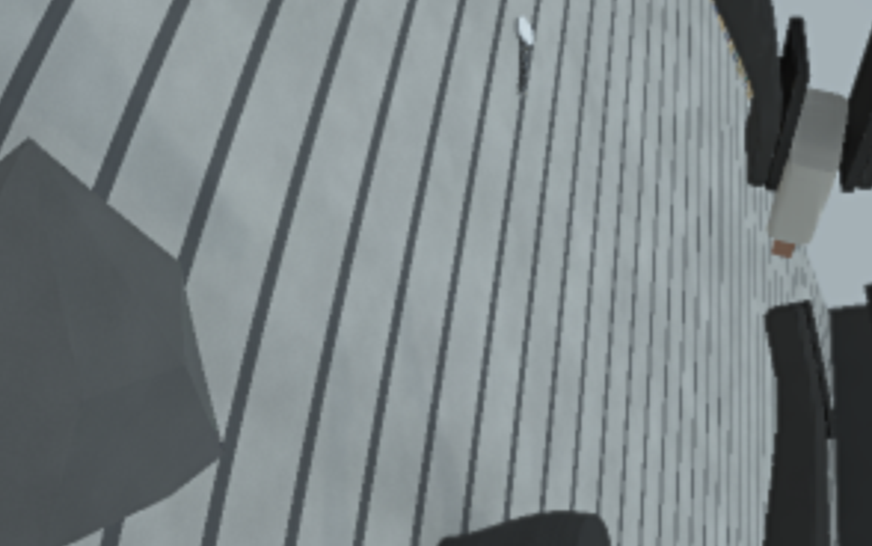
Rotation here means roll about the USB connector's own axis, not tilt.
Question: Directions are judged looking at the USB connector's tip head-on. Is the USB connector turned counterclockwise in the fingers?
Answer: Yes
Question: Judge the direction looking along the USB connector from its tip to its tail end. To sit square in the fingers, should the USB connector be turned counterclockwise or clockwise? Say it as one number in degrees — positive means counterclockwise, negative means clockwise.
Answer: -13
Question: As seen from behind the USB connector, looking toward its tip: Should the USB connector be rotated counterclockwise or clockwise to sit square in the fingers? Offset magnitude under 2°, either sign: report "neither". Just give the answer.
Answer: Counterclockwise
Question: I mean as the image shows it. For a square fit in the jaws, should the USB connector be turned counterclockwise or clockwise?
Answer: Counterclockwise
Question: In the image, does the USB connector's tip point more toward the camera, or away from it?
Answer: Away
